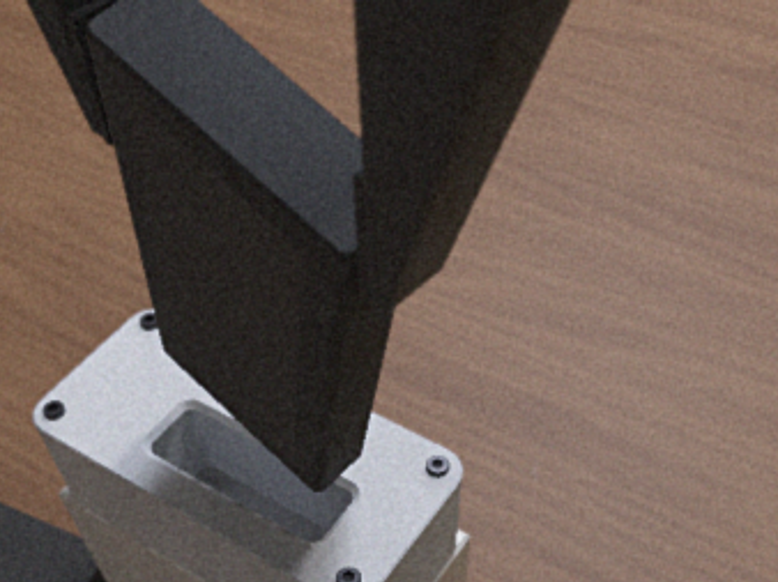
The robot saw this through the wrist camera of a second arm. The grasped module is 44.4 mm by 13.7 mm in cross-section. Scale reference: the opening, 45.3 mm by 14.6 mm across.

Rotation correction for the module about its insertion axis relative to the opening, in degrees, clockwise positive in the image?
-9

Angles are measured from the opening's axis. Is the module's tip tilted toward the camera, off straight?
No.

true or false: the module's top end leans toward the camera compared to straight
true

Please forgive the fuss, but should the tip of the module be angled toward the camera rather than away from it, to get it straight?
Yes

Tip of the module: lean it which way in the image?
Right

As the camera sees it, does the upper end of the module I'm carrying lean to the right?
Yes

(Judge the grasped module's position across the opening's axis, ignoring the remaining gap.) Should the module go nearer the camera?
Yes

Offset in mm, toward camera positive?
-4.3 mm

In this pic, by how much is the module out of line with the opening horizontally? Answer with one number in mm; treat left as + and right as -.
-5.7 mm
